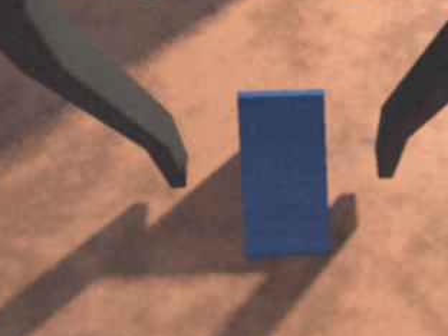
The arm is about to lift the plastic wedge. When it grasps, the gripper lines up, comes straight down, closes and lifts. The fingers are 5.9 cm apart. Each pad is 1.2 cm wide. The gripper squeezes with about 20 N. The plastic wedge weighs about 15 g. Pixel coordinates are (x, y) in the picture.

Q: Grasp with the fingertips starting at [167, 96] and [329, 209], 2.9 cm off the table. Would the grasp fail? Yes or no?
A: Yes
